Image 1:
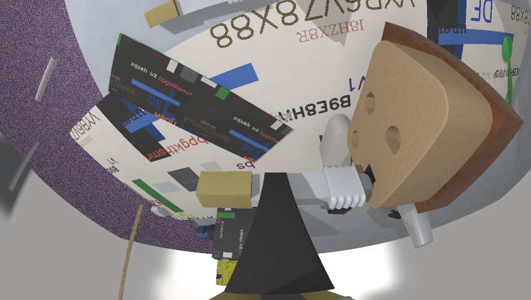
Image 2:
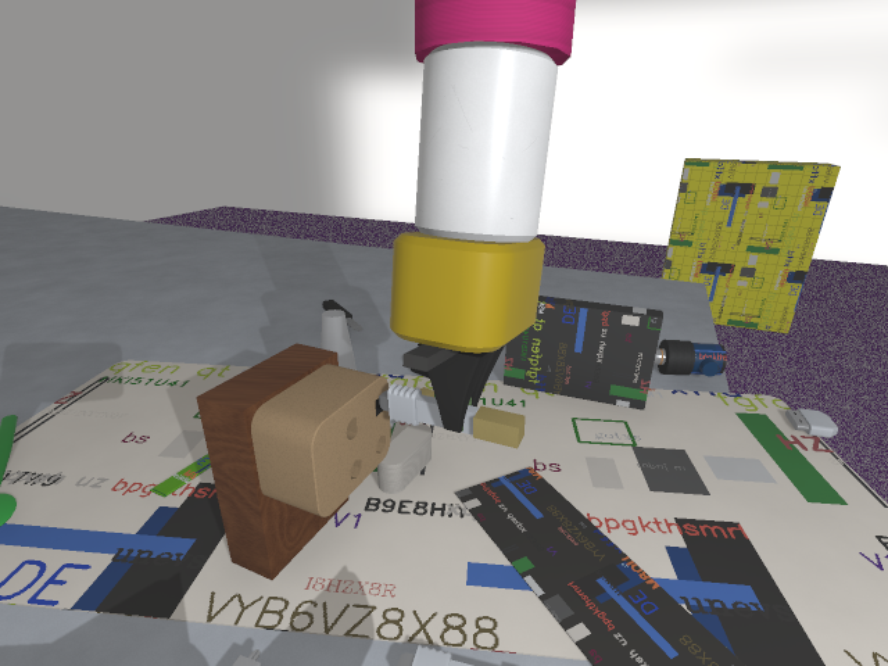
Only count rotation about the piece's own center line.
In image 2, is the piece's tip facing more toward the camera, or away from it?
away

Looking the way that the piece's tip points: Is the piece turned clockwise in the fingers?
no

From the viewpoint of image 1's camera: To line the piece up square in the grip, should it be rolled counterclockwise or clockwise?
clockwise

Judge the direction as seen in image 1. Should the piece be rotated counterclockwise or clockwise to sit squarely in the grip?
clockwise
